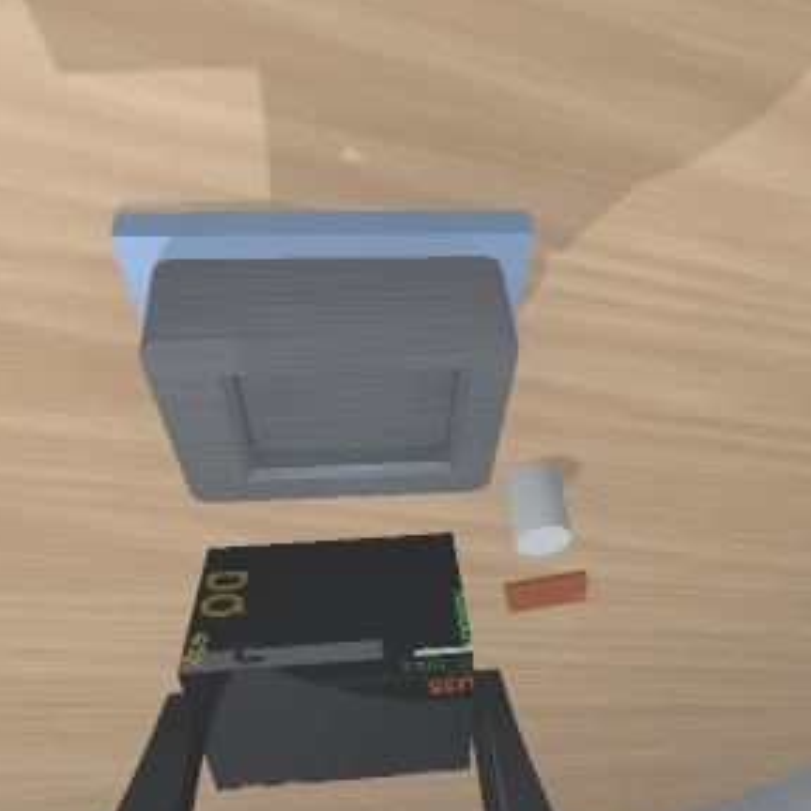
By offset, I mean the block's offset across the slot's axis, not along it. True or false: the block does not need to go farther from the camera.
True
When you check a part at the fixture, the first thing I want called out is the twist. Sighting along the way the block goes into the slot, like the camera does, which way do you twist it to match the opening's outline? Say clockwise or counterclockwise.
clockwise
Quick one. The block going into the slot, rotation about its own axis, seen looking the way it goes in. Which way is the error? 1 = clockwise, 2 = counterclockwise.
2
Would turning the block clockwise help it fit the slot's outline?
Yes.
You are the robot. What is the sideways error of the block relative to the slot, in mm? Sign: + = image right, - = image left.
-3 mm
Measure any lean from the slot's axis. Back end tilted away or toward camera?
toward
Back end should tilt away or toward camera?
away
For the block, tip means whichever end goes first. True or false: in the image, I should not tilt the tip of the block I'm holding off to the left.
False
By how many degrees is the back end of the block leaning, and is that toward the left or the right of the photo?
2°, toward the left.
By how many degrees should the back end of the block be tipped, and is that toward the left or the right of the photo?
2°, toward the right.
